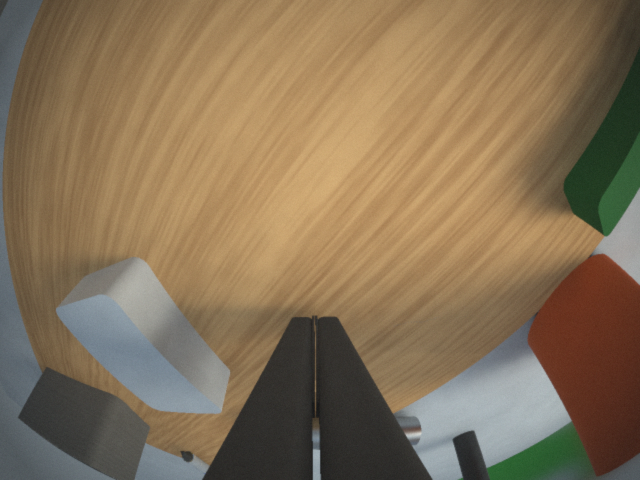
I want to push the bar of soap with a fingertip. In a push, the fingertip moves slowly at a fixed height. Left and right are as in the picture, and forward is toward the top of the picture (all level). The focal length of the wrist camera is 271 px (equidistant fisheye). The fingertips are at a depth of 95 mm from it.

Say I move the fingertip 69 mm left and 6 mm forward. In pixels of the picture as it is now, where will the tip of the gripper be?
[145, 306]

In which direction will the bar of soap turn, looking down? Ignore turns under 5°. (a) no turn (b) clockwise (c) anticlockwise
c

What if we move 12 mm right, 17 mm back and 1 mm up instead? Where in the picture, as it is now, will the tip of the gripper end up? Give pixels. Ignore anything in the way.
[345, 353]

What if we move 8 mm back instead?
[315, 339]
